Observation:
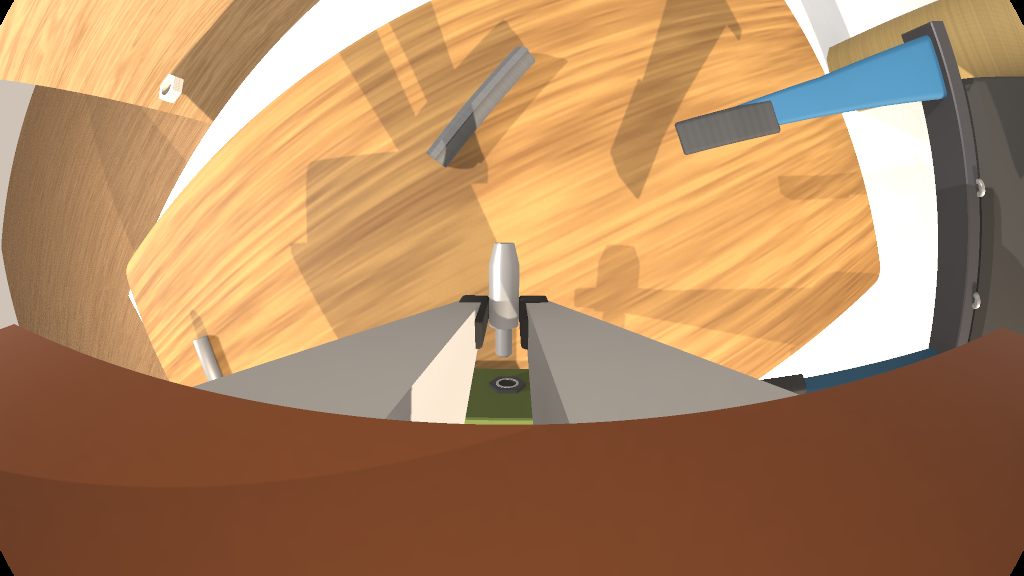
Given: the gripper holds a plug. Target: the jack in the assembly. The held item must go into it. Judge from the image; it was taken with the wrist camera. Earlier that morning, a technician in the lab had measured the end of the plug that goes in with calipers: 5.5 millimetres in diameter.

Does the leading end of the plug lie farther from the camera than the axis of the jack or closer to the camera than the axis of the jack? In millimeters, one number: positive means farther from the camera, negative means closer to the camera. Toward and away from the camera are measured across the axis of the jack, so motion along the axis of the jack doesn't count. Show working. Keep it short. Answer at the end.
Tip at [503, 355], jack at [507, 382]
Gap along the axis ≈ 10.7 mm
Pushed straight in, it lands at [504, 383]
Its miss has a component of 0.5 px closer to the camera
Scale that way ≈ 1.2 px/mm
Offset = 0.5 / 1.2 = 0.4 mm
Final answer: -0.4
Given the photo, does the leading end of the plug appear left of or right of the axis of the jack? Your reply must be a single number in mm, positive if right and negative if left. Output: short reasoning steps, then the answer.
Tip at [503, 355], jack at [507, 382]
Gap along the axis ≈ 10.7 mm
Pushed straight in, it lands at [504, 383]
Its miss has a component of 3.3 px left
Scale that way ≈ 2.85 px/mm
Offset = 3.3 / 2.85 = 1.2 mm
Final answer: -1.2
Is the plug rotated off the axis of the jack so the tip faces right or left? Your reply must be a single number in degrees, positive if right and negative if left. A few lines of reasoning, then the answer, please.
Tip at [503, 355]
30 mm back along its center line: [504, 268]
If it were straight, that would be at [503, 267]
The difference has a component of 0.9 px right
At about 3.11 px/mm, that's 0.9 / 3.11 = 0.3 mm
Its tail end leans asin(0.3 / 30) = 1° that way, so its tip points left
Final answer: -1
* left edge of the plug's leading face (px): [498, 355]
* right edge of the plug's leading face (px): [509, 355]
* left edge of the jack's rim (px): [498, 383]
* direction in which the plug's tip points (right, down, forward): [-0.01, 0.98, 0.20]
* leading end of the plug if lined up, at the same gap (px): [507, 354]
